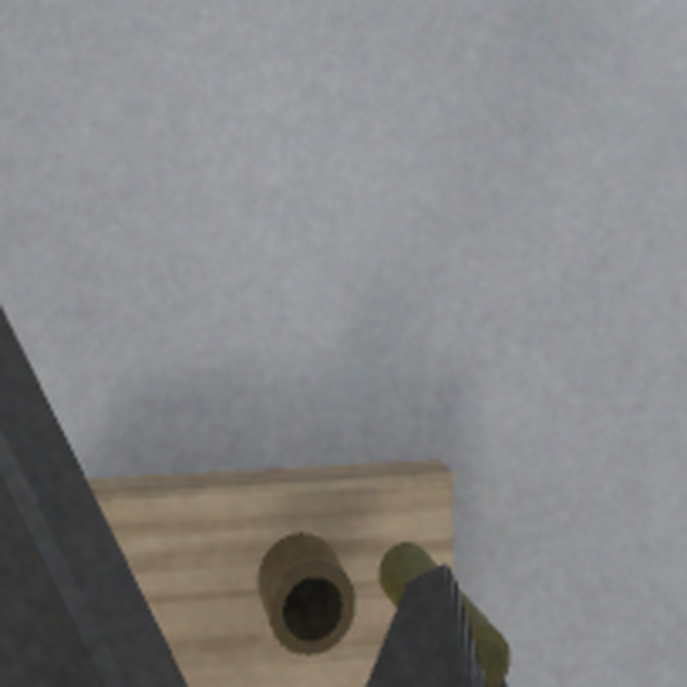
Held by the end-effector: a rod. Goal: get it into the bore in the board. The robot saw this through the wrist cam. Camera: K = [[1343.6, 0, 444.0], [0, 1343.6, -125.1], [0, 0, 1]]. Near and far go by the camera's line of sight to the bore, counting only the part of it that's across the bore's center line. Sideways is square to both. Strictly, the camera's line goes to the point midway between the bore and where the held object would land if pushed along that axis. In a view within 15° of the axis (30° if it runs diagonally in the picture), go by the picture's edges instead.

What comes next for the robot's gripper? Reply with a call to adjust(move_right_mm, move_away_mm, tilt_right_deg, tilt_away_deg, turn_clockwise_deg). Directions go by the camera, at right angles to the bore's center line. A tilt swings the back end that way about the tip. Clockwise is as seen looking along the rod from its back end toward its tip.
adjust(-11.4, 0.3, -2, -1, 0)
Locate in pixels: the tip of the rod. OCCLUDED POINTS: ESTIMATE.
(402, 569)
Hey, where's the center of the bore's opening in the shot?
(313, 609)
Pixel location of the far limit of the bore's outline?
(327, 635)
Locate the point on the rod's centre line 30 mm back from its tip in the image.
(481, 663)
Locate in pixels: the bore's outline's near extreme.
(298, 582)
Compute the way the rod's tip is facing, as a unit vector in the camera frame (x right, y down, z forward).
[-0.29, 0.17, 0.94]
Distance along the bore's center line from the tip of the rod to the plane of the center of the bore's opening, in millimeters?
7.5 mm
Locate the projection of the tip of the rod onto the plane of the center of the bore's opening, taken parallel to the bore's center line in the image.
(389, 549)
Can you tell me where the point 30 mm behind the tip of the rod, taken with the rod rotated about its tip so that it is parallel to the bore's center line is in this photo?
(470, 667)
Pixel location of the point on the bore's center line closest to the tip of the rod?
(323, 631)
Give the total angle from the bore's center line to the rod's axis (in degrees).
2°
